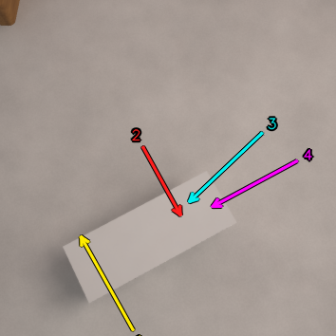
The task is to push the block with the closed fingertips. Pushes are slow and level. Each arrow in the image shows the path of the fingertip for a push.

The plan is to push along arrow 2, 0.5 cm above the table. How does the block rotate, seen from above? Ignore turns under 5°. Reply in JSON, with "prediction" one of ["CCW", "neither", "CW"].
{"prediction": "CW"}
